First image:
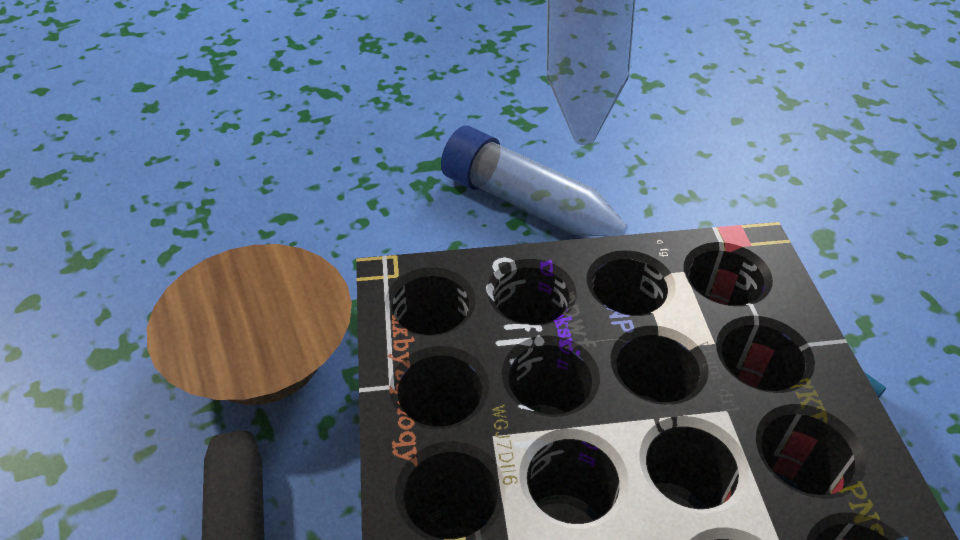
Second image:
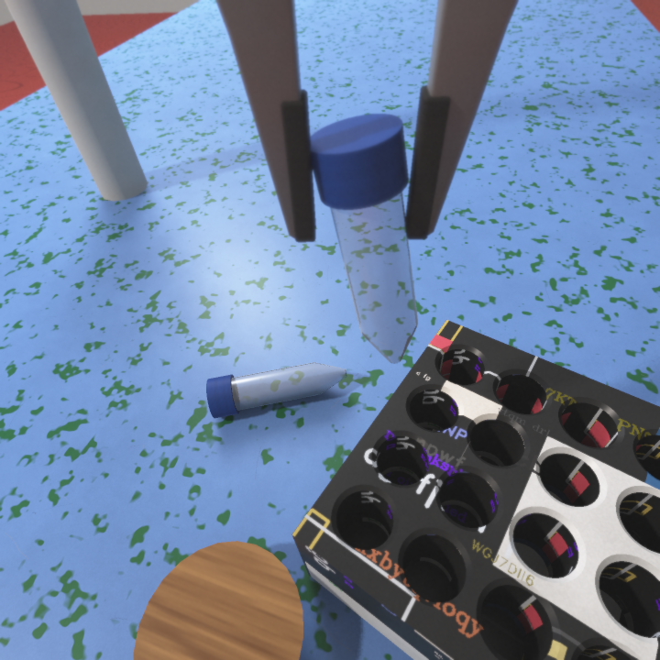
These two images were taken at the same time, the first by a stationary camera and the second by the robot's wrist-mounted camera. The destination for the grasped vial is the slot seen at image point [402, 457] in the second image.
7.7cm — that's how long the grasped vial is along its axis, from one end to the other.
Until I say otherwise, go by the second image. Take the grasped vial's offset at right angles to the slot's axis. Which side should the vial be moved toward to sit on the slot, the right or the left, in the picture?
right
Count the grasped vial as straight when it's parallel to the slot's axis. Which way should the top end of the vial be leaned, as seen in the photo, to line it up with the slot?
Right
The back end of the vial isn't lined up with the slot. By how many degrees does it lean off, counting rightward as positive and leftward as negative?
-9°
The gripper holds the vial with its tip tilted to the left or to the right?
The tip is tilted to the right.
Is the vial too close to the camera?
No.
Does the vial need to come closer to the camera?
Yes.
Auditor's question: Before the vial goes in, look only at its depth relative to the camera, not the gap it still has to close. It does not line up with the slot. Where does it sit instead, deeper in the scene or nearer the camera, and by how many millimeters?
Deeper in the scene, 16.8 mm
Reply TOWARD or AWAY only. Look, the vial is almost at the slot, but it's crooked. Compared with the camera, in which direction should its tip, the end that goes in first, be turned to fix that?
AWAY
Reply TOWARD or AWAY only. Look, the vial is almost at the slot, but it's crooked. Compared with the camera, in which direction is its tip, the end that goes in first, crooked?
TOWARD
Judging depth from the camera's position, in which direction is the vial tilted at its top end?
Away from the camera's position
